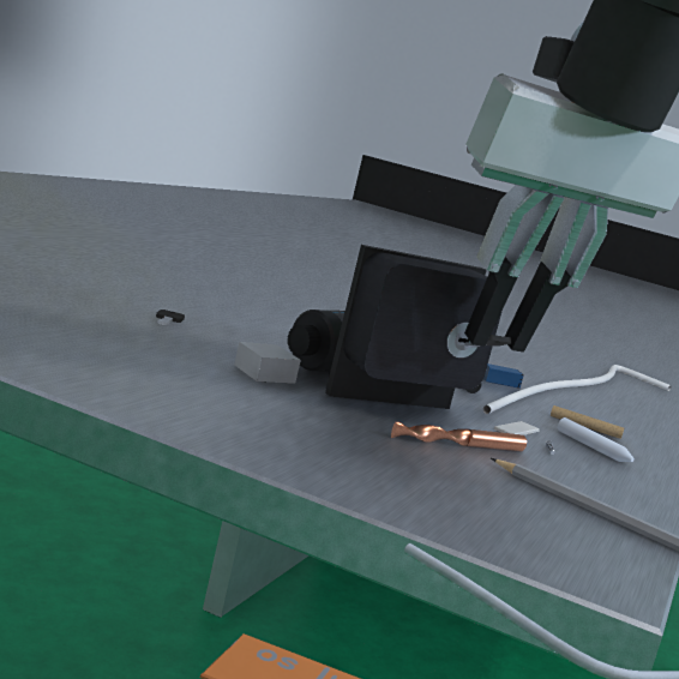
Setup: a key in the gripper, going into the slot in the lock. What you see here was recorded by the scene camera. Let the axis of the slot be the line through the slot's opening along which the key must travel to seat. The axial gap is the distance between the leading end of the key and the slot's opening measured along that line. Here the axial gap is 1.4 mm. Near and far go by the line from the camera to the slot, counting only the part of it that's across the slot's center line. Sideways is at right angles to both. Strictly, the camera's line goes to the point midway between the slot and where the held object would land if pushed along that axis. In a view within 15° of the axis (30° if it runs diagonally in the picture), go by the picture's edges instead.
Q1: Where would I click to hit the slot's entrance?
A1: (463, 340)

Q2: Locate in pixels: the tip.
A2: (466, 345)

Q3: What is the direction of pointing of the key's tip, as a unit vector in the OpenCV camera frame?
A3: [-0.50, 0.11, 0.86]

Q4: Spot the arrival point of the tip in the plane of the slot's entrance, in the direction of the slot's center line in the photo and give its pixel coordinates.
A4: (465, 345)

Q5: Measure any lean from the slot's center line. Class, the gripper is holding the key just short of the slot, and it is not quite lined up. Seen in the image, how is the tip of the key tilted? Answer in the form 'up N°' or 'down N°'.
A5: down 22°

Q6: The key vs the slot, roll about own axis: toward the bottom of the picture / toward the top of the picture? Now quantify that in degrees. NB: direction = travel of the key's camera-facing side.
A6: Hard to tell from this view: somewhere between 23° up and 7° down. A closer look or another angle would help.

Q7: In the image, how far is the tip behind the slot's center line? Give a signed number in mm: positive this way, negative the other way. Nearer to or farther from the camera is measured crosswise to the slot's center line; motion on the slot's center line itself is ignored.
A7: 2.8

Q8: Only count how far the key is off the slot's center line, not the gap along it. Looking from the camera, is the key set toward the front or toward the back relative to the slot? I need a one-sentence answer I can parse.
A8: It is set toward the back.
